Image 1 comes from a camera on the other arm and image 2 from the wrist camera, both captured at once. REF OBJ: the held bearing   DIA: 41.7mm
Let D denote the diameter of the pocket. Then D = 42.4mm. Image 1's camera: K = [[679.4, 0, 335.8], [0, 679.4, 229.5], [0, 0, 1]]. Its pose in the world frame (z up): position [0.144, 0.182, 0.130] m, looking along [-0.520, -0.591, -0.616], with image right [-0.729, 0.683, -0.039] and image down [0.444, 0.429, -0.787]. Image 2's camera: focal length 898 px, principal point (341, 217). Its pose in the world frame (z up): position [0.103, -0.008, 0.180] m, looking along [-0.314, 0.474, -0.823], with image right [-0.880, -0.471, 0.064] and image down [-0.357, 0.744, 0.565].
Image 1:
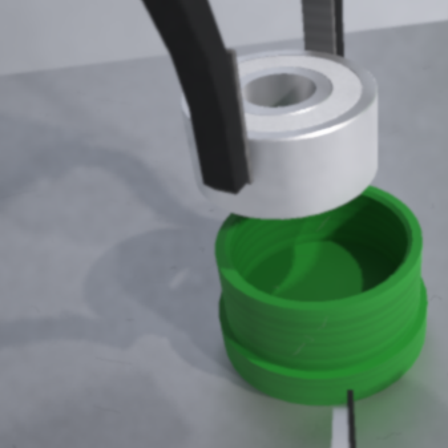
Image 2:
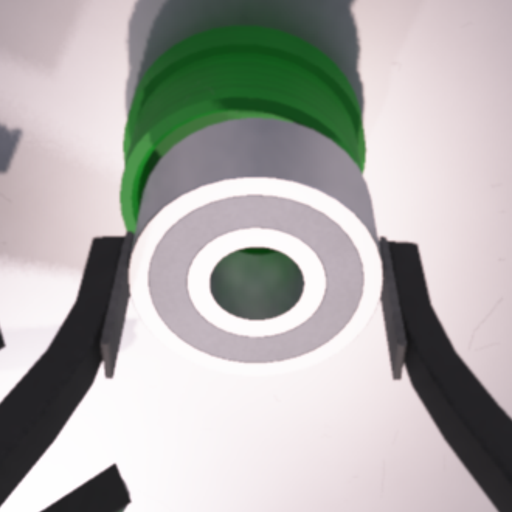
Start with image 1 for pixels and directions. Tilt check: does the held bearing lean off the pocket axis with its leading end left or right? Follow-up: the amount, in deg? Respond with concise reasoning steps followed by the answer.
Leading end at (286, 164)
10 mm back along its center line: (282, 125)
If it were straight, that would be at (282, 125)
The difference has a component of 0.0 px right
At about 4.56 px/mm, that's 0.0 / 4.56 = 0.0 mm
Its back end leans asin(0.0 / 10) = 0° that way
Answer: 0 deg

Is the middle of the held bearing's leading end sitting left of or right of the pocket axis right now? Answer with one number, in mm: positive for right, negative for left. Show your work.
Leading end at (286, 164), pocket at (318, 236)
Gap along the axis ≈ 16.7 mm
Pushed straight in, it lands at (292, 222)
Its miss has a component of 24.9 px left
Scale that way ≈ 4.16 px/mm
Offset = 24.9 / 4.16 = 6.0 mm
Answer: -6.0

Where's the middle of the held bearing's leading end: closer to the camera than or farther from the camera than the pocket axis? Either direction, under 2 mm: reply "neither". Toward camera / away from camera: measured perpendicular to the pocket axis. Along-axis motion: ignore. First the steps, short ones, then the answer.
Image 1: leading end at (286, 164), pocket at (318, 236)
Image 2: leading end at (258, 220), pocket at (243, 206)
Let g be the gap along the axis, d the offset away from image 1's camera, and s the offset to the right in image 1
s ≈ -6.0 mm
In image 1 it looks 17.0 mm out along the axis: 0.78 g + 0.62 d + 0.01 s = 17.0
In image 2 it looks 2.7 mm across the axis (right is positive): 0.87 d + 0.49 s = 2.7
Solving: g = 16.7 mm, d = 6.5 mm
Answer: farther

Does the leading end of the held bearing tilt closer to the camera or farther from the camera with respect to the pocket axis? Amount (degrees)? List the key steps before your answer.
If it were straight, the held bearing would be seen about 58° from end-on
It's seen about 58° from end-on
Its back end leans 58 - 58 = 0°
Answer: 0 deg
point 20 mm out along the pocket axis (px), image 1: (313, 165)
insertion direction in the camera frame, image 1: [0.04, 0.79, 0.62]
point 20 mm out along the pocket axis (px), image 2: (241, 267)
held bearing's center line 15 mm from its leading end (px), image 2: (257, 271)
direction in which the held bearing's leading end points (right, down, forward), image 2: [-0.06, -0.57, 0.82]
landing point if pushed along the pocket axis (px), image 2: (259, 171)
